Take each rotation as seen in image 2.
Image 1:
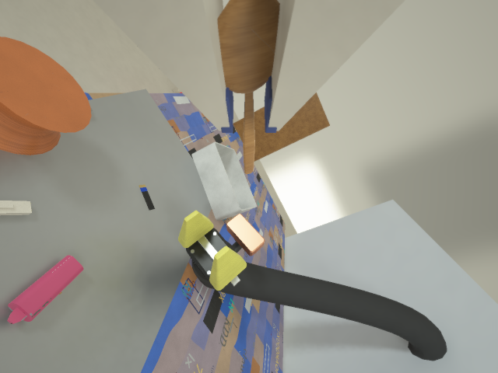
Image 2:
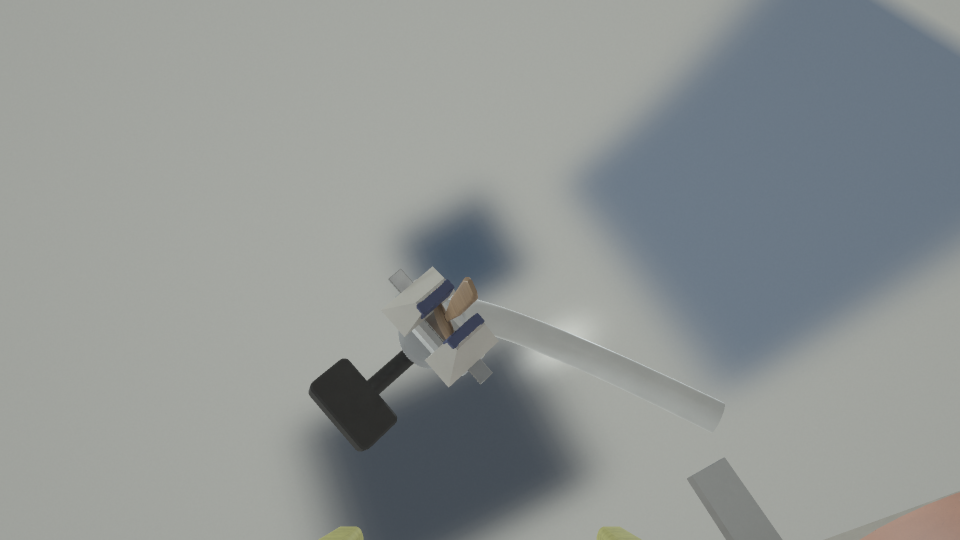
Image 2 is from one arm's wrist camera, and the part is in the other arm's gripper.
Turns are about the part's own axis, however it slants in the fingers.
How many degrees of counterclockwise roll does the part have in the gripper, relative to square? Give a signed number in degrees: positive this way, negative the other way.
-18

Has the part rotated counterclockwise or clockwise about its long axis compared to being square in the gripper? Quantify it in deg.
Clockwise, 18 degrees
